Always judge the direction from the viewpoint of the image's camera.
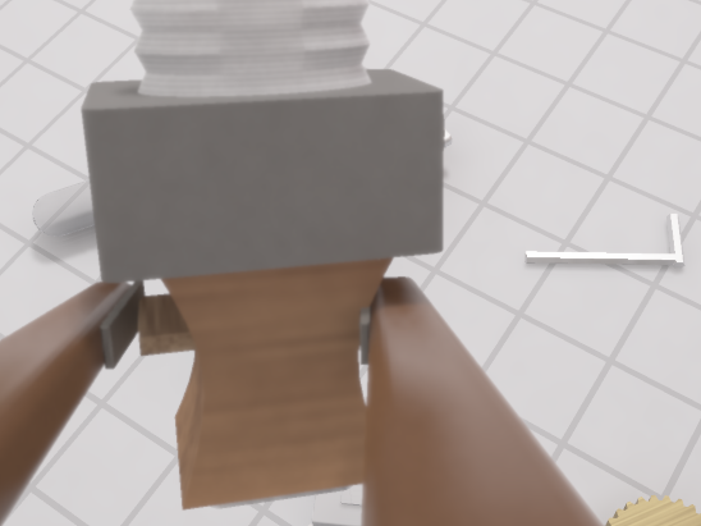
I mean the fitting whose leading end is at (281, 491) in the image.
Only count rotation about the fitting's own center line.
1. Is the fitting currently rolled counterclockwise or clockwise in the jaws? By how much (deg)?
14 degrees counterclockwise
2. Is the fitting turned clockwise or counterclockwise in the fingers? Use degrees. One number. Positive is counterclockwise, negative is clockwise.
14
